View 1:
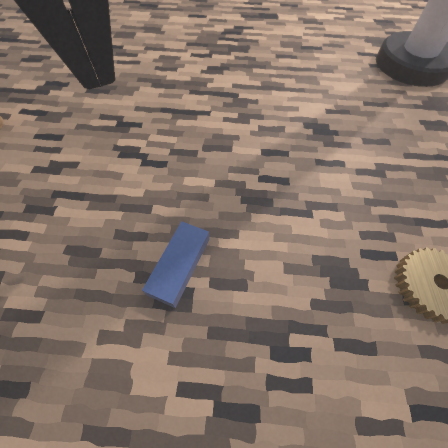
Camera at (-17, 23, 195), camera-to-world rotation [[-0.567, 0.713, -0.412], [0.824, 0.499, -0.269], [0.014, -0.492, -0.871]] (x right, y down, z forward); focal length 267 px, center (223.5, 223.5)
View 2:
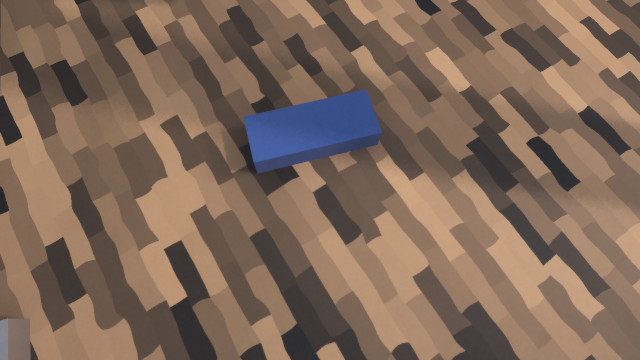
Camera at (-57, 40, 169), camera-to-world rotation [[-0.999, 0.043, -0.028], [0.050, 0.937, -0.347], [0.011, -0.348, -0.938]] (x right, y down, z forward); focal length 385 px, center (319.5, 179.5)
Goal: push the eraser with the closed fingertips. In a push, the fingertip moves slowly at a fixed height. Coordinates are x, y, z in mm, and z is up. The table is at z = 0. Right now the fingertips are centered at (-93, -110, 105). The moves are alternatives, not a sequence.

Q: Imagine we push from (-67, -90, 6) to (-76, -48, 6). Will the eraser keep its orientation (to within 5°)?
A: No

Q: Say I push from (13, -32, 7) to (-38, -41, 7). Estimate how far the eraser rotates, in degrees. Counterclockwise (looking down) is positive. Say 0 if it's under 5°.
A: 0

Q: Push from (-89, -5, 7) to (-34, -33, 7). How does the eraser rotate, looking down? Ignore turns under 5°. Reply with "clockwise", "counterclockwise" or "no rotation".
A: clockwise

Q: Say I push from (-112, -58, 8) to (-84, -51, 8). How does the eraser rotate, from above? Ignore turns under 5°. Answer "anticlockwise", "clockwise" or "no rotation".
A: no rotation

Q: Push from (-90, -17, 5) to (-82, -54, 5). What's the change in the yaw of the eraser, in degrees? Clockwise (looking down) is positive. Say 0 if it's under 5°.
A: -35

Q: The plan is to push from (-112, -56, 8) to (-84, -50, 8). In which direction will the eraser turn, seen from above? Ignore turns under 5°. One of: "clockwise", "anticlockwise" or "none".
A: none

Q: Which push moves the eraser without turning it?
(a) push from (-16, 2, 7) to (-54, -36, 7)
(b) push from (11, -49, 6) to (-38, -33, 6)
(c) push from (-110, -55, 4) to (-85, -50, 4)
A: (c)
